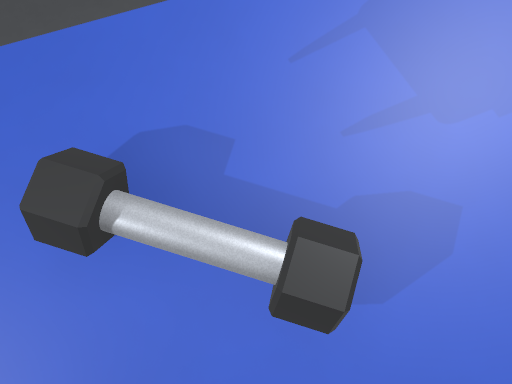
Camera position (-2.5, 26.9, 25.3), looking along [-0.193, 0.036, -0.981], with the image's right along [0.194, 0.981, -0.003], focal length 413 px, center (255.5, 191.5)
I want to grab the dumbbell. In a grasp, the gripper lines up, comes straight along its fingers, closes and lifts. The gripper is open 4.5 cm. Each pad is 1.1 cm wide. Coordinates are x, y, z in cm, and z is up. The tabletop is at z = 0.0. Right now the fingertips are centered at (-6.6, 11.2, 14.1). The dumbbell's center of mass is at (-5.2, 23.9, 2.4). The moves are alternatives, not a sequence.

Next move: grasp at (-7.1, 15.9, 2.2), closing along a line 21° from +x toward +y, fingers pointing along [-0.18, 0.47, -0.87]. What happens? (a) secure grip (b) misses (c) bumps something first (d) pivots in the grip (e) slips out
e

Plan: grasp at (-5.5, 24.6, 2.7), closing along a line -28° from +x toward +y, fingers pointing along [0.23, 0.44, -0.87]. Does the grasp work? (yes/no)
yes
